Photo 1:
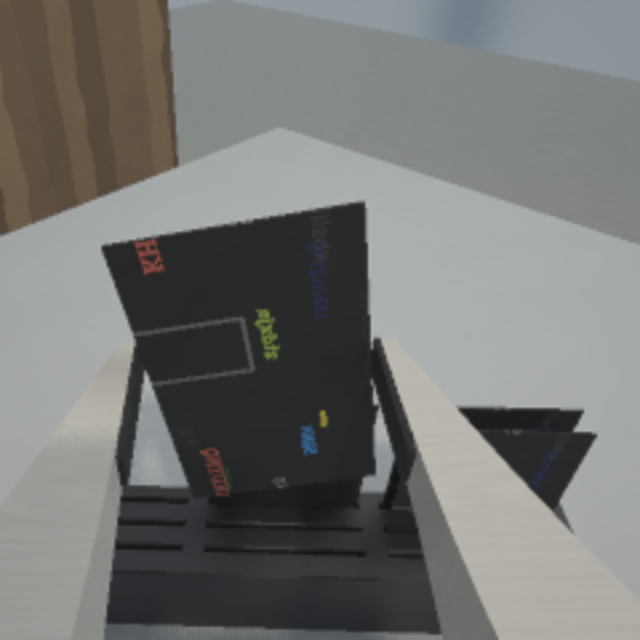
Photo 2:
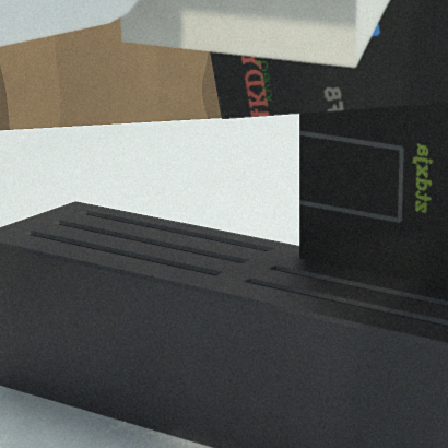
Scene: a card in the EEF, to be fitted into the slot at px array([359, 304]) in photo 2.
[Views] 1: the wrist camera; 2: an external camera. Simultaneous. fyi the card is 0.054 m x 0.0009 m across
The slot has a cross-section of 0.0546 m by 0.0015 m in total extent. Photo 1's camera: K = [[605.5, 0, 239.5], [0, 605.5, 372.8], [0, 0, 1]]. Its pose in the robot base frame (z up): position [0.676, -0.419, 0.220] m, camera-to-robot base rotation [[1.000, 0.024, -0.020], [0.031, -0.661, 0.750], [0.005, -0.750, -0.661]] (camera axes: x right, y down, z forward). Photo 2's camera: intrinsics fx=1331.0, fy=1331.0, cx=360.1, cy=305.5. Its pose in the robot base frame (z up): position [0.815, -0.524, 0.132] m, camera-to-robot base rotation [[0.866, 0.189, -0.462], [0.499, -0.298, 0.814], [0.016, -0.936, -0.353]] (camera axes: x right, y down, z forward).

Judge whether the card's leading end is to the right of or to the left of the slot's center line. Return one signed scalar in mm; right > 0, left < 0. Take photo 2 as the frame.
-4.6

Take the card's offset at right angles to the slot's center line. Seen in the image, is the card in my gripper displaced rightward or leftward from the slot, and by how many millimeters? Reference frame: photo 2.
Leftward, 4.6 mm

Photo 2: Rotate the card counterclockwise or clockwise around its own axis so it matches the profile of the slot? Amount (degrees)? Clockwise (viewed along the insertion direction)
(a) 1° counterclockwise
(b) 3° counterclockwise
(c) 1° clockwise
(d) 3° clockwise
d

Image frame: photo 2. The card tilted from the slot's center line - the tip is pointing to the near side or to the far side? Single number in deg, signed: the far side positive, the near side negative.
-5

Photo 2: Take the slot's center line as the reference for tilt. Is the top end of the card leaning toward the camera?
No

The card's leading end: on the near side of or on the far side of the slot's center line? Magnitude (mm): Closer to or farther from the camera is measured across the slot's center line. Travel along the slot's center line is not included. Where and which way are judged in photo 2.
2.3 mm to the near side

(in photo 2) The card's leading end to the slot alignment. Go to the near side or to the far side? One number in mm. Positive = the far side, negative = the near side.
+2.3

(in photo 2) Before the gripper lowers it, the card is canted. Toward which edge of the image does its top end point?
Left

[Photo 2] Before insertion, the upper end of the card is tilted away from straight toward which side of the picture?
Left
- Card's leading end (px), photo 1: (283, 486)
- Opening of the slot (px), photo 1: (284, 550)
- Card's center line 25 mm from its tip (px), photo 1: (271, 429)
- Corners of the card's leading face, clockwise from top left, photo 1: (198, 495), (370, 474), (371, 476), (197, 498)
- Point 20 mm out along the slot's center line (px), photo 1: (288, 516)
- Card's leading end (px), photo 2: (339, 110)
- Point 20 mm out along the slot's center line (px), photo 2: (361, 210)
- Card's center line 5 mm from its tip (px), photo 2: (335, 84)
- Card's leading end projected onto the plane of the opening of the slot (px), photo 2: (337, 308)
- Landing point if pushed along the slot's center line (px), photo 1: (276, 561)

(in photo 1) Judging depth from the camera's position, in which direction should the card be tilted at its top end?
Away from the camera's position

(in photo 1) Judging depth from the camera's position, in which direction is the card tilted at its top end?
Toward the camera's position

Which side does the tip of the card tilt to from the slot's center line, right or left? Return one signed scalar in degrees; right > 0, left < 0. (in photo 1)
+10

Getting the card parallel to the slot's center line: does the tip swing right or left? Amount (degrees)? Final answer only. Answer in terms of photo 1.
10° left
